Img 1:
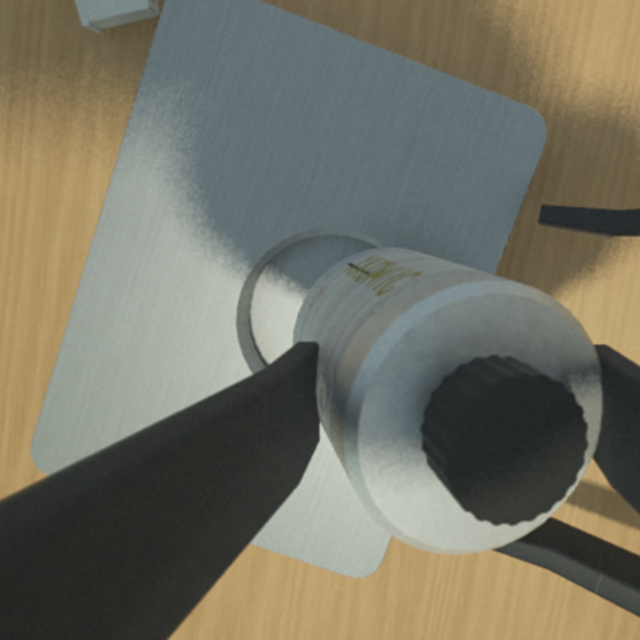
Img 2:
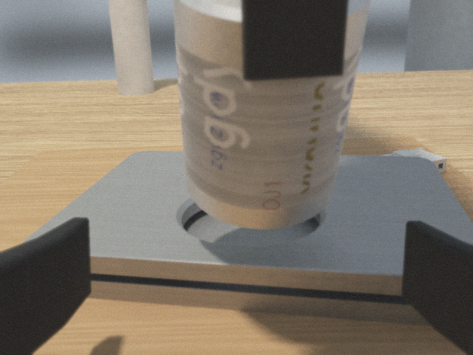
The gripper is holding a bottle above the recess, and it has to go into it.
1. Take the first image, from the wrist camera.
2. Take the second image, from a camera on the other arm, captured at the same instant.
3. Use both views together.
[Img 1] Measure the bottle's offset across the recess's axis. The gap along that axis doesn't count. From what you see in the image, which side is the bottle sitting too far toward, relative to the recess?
The right

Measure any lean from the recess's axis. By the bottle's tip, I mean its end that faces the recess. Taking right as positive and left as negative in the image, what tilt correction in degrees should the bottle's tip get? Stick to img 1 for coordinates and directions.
19.4°

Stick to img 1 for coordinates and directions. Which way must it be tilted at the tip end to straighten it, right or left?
right
